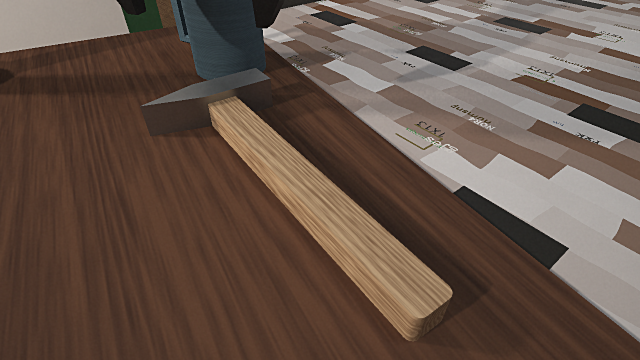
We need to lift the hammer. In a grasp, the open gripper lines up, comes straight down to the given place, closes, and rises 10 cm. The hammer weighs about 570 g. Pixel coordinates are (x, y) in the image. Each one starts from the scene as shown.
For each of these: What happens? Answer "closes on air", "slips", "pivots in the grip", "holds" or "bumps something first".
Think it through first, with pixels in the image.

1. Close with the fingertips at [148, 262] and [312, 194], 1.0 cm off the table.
Way in: a finger hits the hammer at [308, 178].
Answer: bumps something first

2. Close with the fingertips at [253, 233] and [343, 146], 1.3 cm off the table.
Way in: clear.
The fingers overlap it by 0.7 cm from their tips.
Width at the pads: 3.0 cm
Once gripped, the pads press on it about 20° from head-on.
Weight: about 570 g
Center of mass: [228, 107], 12.0 cm horizontally from the middle of where it's gripped
That's more twist than the pads can resist.
Answer: pivots in the grip
